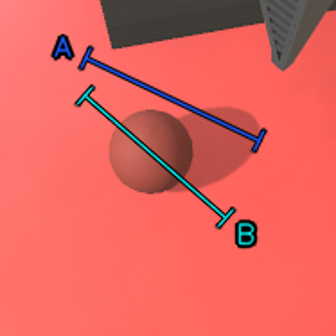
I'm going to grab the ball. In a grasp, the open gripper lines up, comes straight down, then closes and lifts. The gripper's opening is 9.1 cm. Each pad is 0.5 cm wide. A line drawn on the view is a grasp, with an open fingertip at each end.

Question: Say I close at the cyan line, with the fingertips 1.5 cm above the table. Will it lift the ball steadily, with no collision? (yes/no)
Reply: yes
